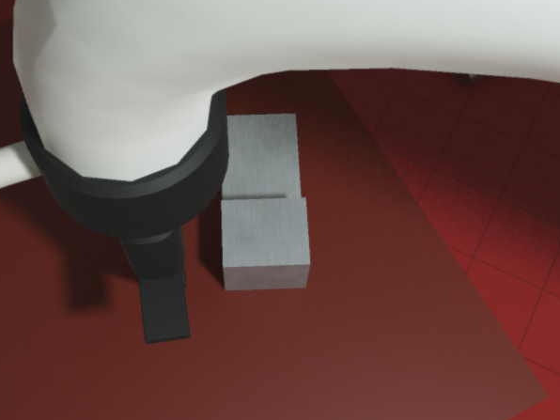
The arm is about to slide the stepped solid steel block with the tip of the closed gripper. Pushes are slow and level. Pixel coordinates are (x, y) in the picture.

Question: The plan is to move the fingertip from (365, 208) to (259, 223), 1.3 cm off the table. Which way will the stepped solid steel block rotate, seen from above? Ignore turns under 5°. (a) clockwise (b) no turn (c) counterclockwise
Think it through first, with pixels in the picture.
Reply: In the picture, it goes mostly left.
The center of mass is at (263, 221).
The push's line passes through the center of mass.
Pushing left, through the center of mass, slides it with almost no turn.
Answer: b
